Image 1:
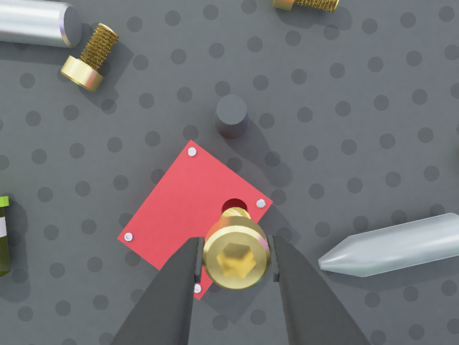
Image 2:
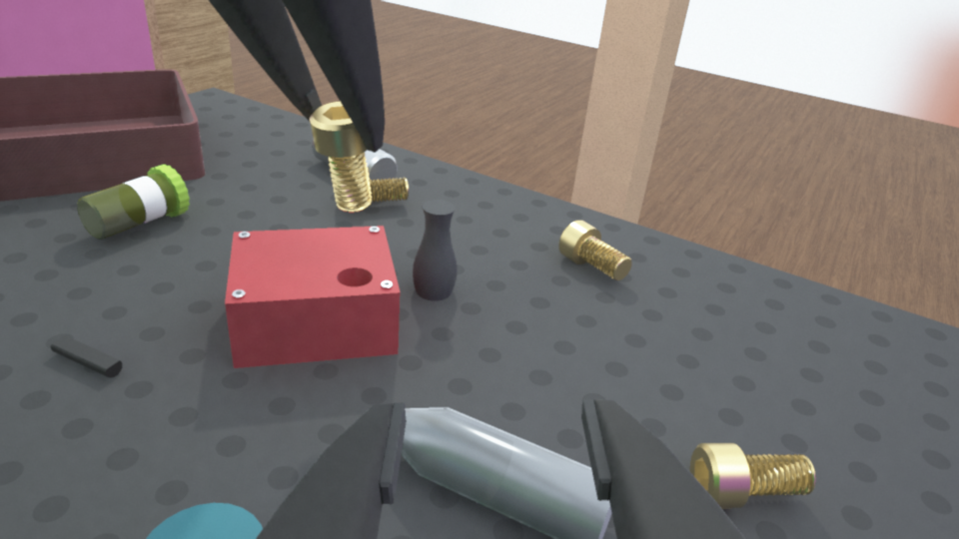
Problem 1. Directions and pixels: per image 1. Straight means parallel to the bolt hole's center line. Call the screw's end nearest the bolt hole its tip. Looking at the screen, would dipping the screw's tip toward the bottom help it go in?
Yes
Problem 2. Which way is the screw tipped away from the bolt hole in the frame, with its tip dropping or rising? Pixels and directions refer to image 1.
rising
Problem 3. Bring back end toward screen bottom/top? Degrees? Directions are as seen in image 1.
Toward screen top, 9°
